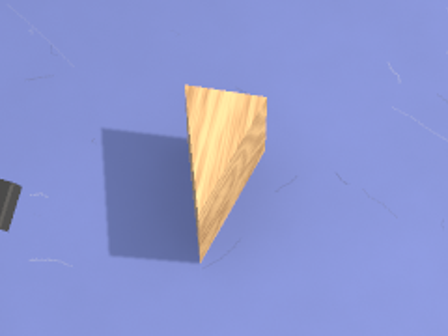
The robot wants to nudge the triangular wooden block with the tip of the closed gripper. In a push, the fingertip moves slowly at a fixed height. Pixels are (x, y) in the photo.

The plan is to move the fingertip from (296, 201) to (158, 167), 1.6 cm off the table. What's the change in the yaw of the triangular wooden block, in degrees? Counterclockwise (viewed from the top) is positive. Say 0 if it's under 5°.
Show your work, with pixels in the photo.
In the photo, it goes mostly left.
The center of mass is at (217, 157). Projected to the push's height, it's at (217, 162).
The push's line passes below the center of mass.
Pushing left, below the center of mass, turns it clockwise.
Answer: -44
